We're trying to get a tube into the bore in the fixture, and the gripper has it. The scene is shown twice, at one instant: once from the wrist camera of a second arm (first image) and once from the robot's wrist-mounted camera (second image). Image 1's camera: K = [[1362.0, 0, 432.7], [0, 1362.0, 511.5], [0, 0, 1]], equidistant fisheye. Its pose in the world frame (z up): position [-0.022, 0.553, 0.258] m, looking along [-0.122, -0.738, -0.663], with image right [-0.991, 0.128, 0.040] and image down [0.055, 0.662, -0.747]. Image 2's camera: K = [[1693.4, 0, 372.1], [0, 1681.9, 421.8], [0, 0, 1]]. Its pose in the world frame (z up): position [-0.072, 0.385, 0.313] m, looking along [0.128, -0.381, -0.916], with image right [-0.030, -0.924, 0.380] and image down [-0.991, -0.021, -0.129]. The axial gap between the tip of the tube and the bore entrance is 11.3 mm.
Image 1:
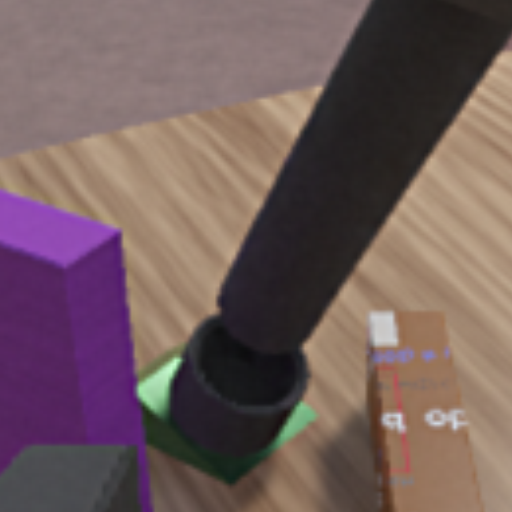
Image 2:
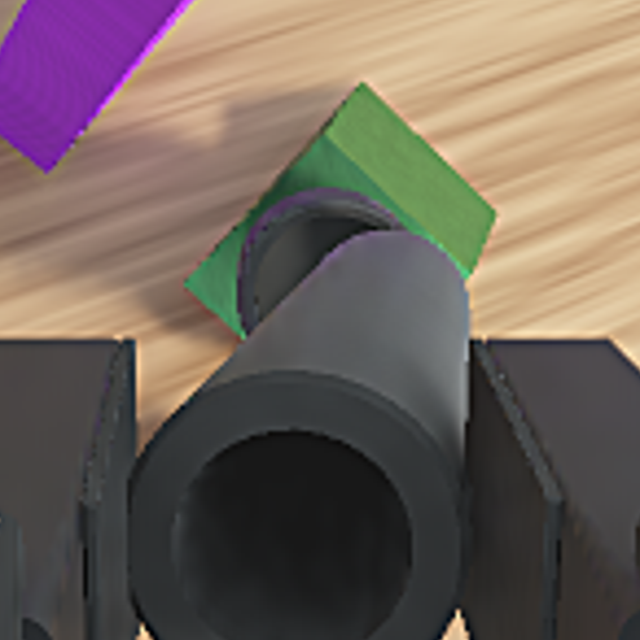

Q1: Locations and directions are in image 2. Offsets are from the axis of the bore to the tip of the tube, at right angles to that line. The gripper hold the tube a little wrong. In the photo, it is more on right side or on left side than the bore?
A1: Right side
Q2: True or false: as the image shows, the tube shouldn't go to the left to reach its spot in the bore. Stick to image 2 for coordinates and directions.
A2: False
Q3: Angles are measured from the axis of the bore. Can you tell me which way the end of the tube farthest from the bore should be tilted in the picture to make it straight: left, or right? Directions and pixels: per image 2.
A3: Right
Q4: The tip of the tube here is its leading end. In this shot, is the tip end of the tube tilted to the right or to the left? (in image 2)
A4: It's tilted to the right.
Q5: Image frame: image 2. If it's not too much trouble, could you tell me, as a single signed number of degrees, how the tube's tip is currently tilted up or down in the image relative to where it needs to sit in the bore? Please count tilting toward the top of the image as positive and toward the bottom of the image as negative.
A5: -2°
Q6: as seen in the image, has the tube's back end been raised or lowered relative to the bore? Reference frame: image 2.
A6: it's been raised.
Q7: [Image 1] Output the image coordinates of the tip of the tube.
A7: (267, 307)
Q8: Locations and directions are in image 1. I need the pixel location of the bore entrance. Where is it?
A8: (250, 360)
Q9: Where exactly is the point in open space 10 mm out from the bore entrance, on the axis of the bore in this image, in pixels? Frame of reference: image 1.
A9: (263, 335)
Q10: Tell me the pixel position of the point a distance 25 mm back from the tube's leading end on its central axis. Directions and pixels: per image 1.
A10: (301, 249)
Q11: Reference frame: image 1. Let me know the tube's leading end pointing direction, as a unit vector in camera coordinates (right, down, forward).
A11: [-0.39, 0.38, 0.84]
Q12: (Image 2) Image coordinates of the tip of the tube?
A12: (388, 311)
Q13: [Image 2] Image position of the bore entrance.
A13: (334, 295)
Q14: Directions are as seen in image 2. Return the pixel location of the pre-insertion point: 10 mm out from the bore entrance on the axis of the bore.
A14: (338, 305)
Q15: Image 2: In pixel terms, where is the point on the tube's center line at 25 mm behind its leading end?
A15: (379, 333)
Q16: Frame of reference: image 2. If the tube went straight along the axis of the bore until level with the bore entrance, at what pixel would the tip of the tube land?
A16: (381, 300)
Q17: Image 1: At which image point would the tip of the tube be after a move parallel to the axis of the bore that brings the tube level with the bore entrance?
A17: (252, 336)
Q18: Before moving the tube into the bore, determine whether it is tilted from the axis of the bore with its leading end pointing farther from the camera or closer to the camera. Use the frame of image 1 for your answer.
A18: Farther
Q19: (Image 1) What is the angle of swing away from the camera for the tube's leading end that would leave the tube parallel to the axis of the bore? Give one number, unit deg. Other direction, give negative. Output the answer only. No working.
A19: -8
